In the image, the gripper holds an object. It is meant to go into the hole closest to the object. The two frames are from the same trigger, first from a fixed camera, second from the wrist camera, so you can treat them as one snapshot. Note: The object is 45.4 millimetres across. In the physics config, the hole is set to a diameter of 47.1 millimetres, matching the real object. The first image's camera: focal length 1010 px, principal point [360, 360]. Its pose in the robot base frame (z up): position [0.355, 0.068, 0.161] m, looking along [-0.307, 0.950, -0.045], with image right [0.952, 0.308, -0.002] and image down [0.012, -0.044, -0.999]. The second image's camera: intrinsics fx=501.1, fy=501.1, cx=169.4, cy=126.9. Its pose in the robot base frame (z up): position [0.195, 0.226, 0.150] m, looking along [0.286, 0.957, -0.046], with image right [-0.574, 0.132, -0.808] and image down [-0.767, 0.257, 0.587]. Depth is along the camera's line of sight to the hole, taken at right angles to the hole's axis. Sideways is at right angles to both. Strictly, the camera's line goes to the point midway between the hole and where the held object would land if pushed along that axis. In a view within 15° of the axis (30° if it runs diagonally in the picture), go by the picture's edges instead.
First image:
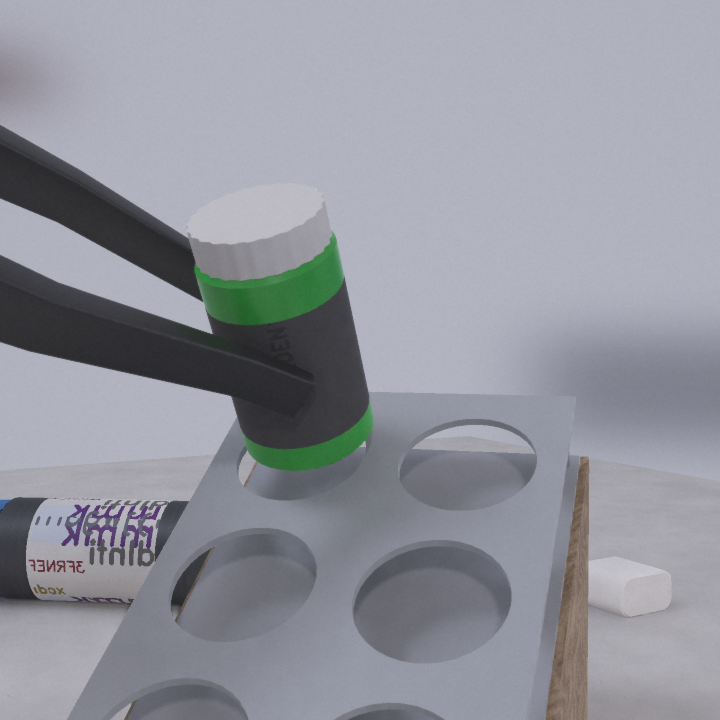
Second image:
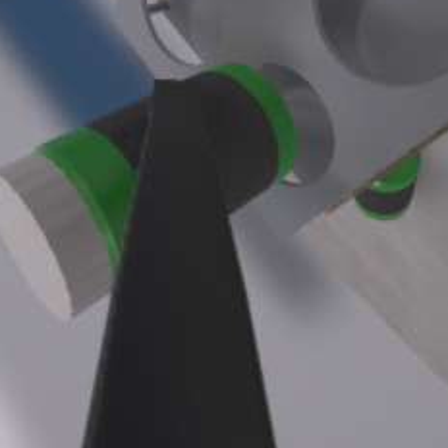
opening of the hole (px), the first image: [300, 455]
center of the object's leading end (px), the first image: [310, 433]
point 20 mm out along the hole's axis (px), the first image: [289, 411]
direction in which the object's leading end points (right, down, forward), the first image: [0.17, 0.84, 0.52]
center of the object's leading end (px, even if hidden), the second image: [246, 122]
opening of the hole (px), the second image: [276, 126]
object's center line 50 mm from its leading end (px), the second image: [133, 187]
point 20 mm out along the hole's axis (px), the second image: [238, 147]
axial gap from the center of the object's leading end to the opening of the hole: 10.6 mm
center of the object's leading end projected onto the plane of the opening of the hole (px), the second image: [266, 112]
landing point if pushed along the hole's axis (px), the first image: [316, 456]

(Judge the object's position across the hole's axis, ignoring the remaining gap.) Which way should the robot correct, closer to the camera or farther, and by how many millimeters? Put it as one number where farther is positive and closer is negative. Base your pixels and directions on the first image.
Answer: +3.2 mm

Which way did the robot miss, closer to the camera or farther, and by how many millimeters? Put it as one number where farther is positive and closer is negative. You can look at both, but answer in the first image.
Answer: -3.2 mm

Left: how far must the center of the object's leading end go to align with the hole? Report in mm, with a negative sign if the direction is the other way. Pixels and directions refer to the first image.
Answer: 5.2

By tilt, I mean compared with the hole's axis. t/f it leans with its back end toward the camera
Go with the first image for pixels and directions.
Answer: false

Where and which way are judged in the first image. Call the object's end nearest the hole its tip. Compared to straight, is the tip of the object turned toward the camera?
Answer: Yes
